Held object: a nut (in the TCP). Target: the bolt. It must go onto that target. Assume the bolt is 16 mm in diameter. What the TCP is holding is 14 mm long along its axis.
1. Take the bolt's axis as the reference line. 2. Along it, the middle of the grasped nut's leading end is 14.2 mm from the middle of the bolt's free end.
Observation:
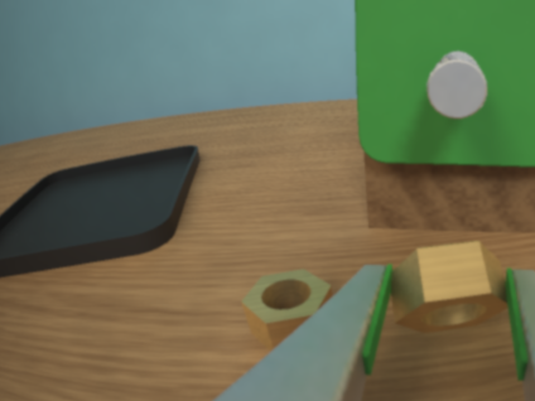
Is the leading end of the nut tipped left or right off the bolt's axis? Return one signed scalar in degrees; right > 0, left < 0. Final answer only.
-13
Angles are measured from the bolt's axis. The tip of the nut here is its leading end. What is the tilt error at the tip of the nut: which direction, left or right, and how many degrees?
Left, 13°
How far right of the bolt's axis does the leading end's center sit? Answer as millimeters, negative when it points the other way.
-0.5
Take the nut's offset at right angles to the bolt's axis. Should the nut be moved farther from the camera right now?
No
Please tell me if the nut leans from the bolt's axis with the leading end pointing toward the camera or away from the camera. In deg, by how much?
toward, 32°
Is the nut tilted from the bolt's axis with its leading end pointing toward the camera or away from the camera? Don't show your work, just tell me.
toward
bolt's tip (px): [457, 89]
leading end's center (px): [445, 266]
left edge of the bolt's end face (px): [428, 88]
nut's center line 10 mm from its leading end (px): [451, 302]
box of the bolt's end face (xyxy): [429, 62, 485, 117]
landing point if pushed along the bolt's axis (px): [446, 240]
